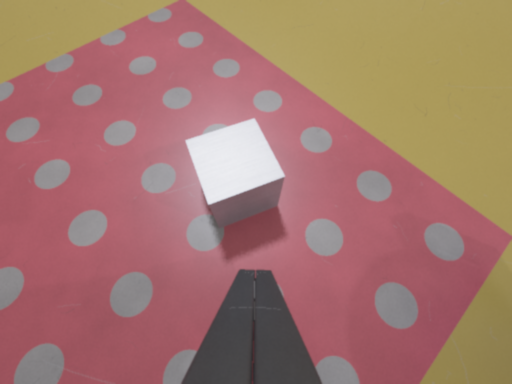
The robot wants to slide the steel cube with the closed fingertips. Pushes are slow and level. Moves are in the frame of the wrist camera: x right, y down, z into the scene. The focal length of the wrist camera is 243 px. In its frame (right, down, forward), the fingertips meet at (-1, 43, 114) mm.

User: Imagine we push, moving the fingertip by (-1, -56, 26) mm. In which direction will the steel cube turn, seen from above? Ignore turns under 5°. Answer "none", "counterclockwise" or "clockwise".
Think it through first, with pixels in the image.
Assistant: The push goes from (254, 283) to (253, 169).
In the image, it goes mostly up.
The center of mass is at (236, 176).
The push's line passes right of the center of mass.
Pushing up, right of the center of mass, turns it counterclockwise.
Answer: counterclockwise

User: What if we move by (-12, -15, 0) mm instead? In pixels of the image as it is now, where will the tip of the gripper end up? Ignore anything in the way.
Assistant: (230, 250)

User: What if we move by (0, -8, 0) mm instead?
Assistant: (254, 265)
